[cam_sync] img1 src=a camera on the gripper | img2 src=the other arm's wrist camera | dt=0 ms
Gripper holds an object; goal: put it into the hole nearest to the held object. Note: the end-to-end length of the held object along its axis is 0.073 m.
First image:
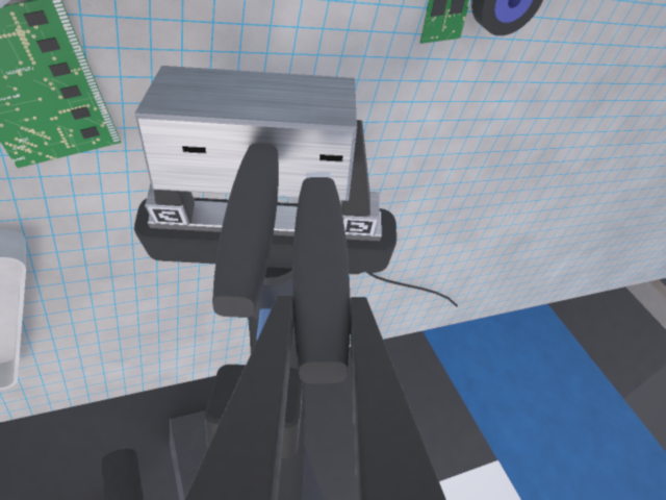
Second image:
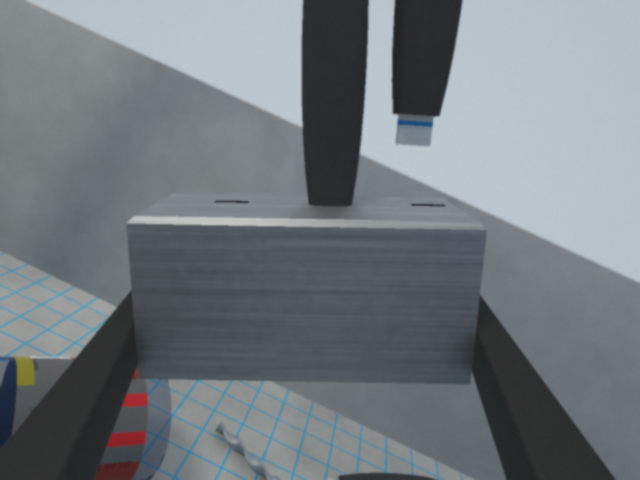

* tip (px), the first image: x=318, y=175
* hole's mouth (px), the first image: x=331, y=158
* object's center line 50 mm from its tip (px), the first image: x=321, y=292
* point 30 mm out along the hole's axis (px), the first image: x=329, y=216
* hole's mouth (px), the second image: x=428, y=205
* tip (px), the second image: x=412, y=145
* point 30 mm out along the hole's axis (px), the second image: x=438, y=71
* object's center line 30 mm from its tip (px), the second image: x=427, y=7
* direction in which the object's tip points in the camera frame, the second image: [-0.06, 0.97, 0.22]
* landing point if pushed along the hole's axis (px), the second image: x=408, y=202
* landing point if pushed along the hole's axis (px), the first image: x=319, y=150

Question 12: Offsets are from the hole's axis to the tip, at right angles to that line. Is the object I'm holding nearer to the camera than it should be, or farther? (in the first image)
It's nearer than it should be.

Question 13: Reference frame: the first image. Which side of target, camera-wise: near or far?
Near.

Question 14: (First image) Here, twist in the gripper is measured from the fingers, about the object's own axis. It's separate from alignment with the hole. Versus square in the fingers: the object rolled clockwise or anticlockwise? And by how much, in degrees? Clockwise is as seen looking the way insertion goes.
0°

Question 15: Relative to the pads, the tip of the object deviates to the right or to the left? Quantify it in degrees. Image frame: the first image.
left, 2°

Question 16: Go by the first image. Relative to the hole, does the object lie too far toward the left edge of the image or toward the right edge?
It lies too far toward the left edge.

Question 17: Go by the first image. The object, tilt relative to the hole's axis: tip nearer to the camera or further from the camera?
further

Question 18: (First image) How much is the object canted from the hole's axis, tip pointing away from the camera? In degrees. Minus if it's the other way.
+2

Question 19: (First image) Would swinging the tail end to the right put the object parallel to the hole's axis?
no

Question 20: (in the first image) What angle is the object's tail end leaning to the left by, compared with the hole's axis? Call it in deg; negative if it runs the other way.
-3
